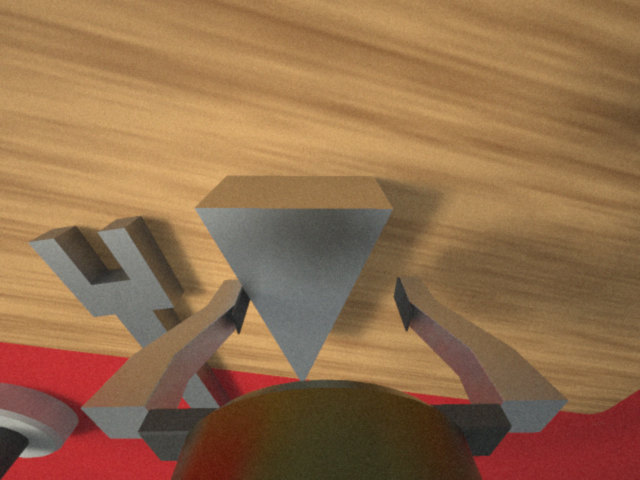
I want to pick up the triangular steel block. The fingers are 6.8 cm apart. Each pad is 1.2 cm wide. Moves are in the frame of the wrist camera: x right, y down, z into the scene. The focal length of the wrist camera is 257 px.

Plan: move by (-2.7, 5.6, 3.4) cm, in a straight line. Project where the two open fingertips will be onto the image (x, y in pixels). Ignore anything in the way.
(219, 372) and (333, 370)

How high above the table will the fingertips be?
3.0 cm

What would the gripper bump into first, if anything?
Nothing

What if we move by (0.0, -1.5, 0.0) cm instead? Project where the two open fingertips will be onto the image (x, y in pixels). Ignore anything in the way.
(248, 257) and (395, 254)

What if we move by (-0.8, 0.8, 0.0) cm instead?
(232, 307) and (378, 304)

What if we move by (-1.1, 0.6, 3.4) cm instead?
(245, 288) and (359, 286)

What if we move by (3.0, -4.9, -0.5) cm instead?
(312, 182) and (465, 179)

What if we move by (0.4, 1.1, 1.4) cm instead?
(263, 305) and (395, 302)
